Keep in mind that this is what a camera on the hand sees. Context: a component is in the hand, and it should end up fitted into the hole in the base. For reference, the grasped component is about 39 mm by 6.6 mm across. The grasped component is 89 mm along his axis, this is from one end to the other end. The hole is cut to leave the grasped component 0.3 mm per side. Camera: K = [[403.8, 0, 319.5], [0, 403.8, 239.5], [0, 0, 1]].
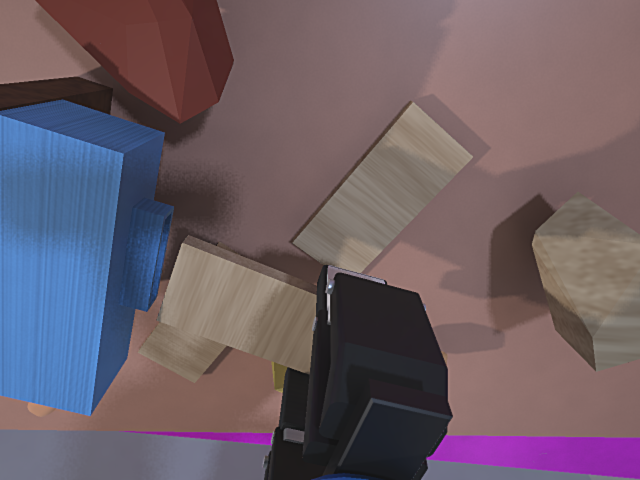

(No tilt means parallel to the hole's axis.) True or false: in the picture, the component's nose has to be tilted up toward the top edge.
False
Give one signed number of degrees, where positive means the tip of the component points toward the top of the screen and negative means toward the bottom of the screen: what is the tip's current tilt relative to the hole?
5
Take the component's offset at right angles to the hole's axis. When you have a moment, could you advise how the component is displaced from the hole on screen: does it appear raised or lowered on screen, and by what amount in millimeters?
Lowered, 5.7 mm
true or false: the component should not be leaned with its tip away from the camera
false
